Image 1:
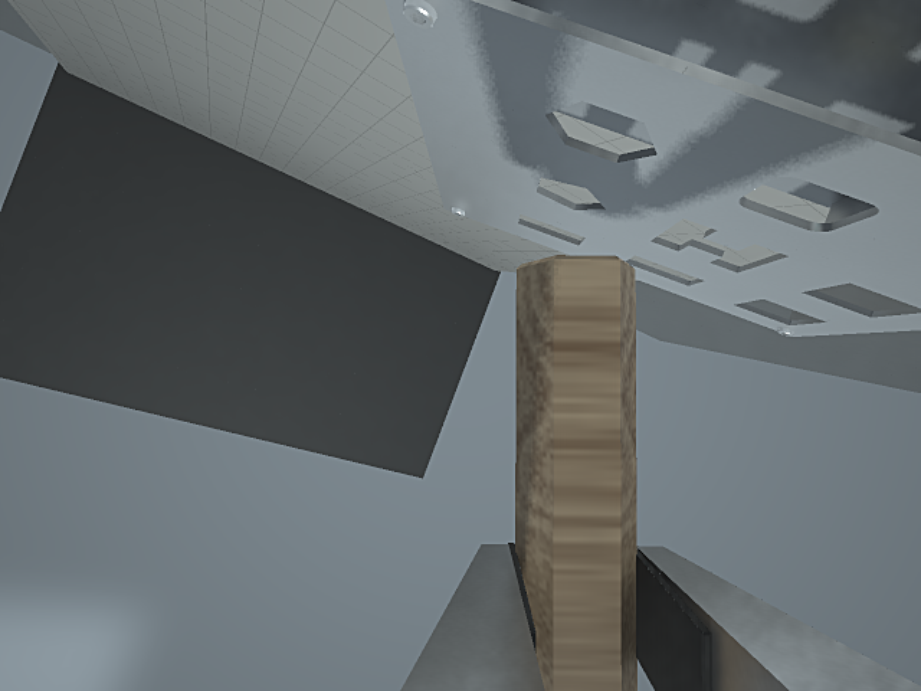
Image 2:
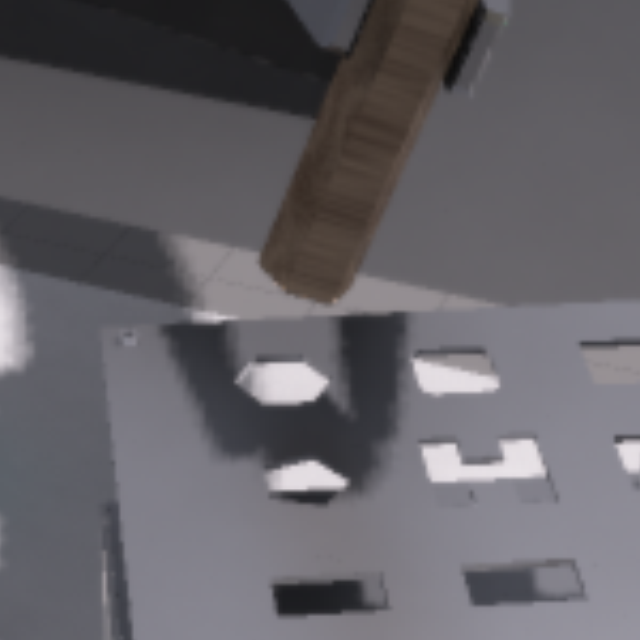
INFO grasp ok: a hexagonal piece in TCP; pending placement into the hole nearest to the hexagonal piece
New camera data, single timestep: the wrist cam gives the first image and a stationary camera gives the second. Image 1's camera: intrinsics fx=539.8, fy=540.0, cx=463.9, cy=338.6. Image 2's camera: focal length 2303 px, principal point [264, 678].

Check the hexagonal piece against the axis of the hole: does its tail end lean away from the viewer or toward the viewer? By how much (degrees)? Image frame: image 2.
away, 4°
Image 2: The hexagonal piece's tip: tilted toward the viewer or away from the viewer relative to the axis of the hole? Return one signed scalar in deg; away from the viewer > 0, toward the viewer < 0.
-4
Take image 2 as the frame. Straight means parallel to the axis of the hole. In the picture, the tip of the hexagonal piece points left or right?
left
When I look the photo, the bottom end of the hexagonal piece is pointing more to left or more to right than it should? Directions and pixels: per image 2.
left
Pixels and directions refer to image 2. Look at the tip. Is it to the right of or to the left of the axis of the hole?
right
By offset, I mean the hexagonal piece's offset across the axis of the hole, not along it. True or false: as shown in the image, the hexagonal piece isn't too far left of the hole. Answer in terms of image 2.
True
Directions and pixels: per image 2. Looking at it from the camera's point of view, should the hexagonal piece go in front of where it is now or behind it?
front
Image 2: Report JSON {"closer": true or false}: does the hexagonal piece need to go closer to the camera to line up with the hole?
{"closer": true}
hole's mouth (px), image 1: [600, 134]
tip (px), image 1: [575, 264]
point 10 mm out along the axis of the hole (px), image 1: [579, 191]
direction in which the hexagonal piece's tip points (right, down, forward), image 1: [0.01, -1.00, 0.04]
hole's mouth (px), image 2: [283, 379]
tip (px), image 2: [302, 279]
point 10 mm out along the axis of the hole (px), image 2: [284, 335]
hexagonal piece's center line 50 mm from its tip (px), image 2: [402, 45]
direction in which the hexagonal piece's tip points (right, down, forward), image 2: [-0.35, 0.75, 0.56]
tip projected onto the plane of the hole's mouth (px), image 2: [300, 375]
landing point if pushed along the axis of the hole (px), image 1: [622, 139]
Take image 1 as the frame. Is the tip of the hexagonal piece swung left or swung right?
It's swung left.
